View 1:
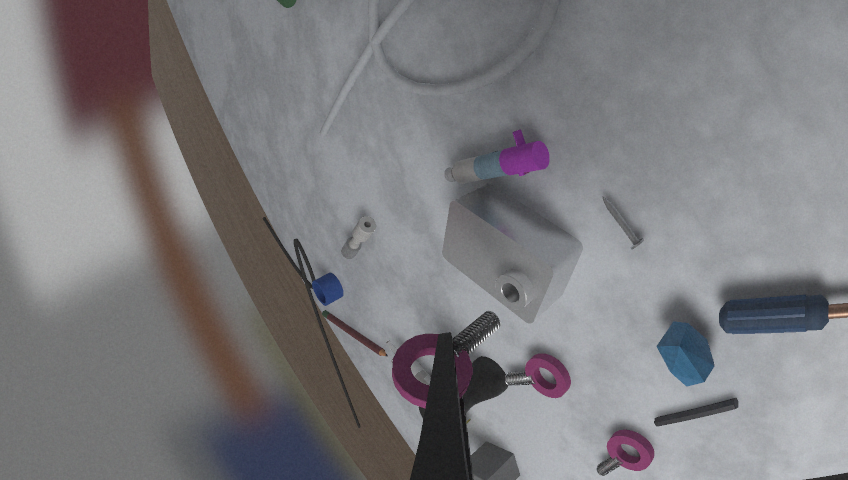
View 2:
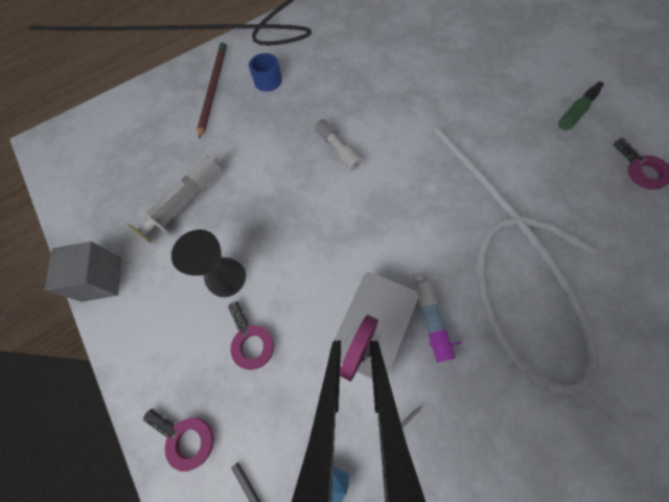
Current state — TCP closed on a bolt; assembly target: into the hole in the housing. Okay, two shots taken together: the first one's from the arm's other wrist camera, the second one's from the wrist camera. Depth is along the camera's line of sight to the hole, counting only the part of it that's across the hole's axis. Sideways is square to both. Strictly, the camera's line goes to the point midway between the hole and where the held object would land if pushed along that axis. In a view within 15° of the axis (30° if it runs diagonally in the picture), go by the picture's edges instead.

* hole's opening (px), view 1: [510, 293]
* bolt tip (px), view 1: [492, 319]
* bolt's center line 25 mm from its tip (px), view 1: [454, 351]
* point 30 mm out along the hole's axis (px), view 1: [469, 324]
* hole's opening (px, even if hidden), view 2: [359, 345]
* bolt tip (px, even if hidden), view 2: [361, 354]
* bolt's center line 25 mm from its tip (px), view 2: [360, 350]
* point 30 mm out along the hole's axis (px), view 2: [360, 339]
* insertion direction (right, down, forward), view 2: [0.06, 0.38, 0.92]
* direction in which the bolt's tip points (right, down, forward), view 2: [0.10, 0.38, 0.92]
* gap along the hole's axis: 22 mm
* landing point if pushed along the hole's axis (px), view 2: [361, 358]
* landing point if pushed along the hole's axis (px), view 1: [522, 295]
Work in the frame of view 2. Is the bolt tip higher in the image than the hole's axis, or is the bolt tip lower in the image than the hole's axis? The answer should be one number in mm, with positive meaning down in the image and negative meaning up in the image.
8
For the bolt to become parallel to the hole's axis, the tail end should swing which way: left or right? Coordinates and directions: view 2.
right
